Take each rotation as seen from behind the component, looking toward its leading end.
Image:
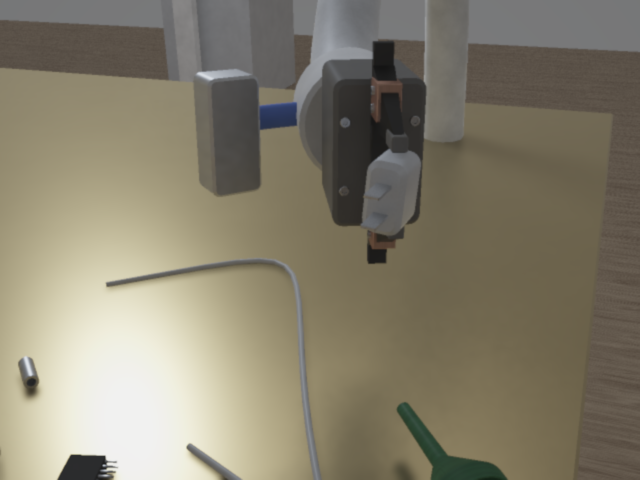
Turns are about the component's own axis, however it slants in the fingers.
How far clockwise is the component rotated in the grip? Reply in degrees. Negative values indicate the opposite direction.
-5
